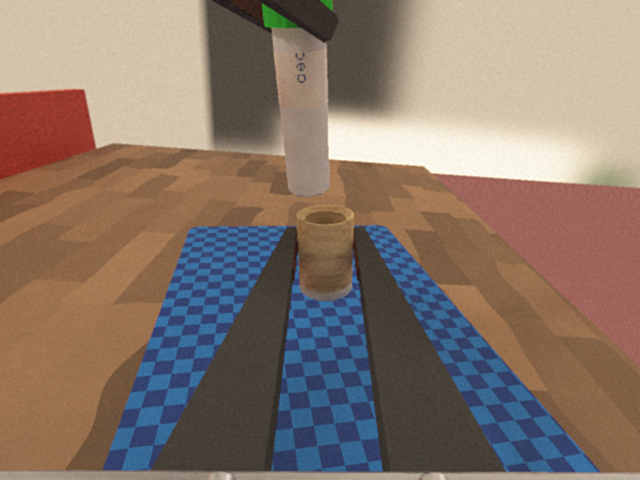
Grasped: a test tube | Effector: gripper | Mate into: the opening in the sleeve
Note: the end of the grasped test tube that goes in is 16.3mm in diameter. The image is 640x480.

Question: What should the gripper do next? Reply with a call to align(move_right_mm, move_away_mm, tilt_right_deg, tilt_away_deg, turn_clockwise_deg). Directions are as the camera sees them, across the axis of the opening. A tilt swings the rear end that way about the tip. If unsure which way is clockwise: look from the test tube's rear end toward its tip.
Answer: align(6.4, 0.6, 2, 12, 0)
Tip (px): (309,187)
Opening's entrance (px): (325,214)
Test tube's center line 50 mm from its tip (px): (299,44)
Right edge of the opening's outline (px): (346,214)
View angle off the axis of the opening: 69°
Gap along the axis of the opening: 11.6 mm
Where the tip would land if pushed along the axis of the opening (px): (309,215)
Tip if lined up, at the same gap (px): (325,187)
